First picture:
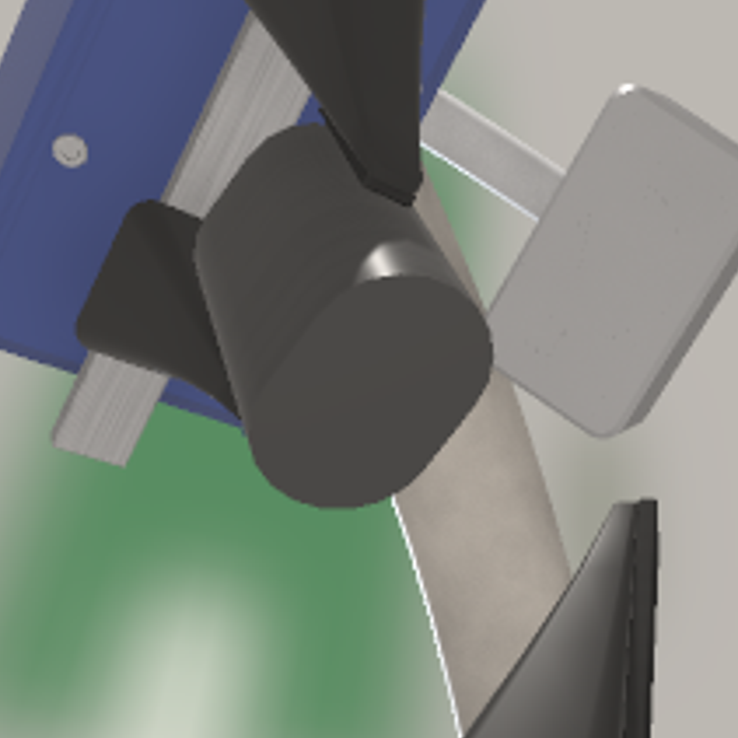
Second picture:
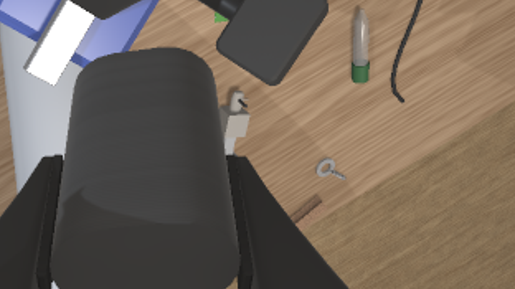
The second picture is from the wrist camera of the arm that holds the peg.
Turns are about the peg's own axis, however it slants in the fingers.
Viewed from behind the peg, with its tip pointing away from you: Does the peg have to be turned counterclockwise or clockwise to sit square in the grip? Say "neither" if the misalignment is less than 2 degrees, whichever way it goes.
Clockwise
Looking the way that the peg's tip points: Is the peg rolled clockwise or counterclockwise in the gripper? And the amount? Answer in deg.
8.8 degrees counterclockwise
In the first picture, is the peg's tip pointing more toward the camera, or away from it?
Toward
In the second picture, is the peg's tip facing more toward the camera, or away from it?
Away
